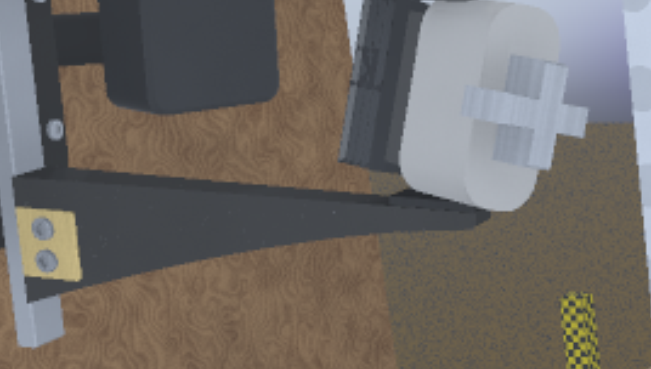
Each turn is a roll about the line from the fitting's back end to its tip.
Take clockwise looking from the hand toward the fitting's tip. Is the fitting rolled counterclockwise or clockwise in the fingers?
counterclockwise
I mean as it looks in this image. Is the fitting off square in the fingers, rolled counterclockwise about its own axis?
no
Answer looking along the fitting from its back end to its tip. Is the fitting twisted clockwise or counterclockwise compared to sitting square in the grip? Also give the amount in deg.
counterclockwise, 15°
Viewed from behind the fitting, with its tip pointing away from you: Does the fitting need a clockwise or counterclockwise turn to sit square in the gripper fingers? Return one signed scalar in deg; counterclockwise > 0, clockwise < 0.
-15
